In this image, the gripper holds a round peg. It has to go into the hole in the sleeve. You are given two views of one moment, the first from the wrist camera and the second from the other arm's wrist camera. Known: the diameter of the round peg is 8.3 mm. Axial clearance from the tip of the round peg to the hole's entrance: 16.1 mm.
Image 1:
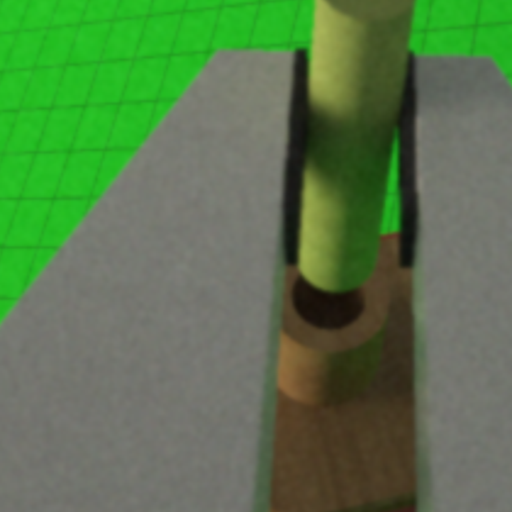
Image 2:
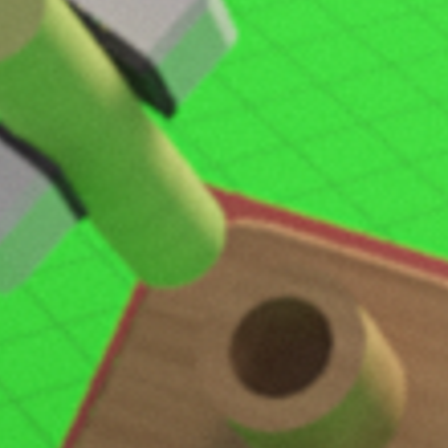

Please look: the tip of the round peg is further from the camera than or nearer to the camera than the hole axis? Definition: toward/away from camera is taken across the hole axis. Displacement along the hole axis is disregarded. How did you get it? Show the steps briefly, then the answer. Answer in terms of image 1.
Image 1: tip at (336, 255), hole at (329, 295)
Image 2: tip at (172, 237), hole at (280, 347)
Let g be the gap along the axis, d the offset away from image 1's camera, and s the offset to the right in image 1
s ≈ 0.4 mm
In image 1 it looks 4.0 mm out along the axis: 0.52 g + 0.85 d = 4.0
In image 2 it looks 11.7 mm out along the axis: 0.45 g - 0.88 d - 0.16 s = 11.7
Solving: g = 16.1 mm, d = -5.1 mm
Answer: nearer
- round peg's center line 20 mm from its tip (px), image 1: (350, 134)
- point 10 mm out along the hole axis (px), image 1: (334, 246)
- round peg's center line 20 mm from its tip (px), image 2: (86, 129)
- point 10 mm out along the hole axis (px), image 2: (244, 301)
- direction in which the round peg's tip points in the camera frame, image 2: [0.26, 0.44, 0.86]
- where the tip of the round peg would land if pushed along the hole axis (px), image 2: (234, 313)
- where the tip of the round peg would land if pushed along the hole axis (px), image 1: (327, 336)

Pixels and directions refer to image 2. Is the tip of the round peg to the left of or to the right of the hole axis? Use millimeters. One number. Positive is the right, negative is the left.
-3.9

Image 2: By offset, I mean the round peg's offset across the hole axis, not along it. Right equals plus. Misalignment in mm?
-3.9 mm
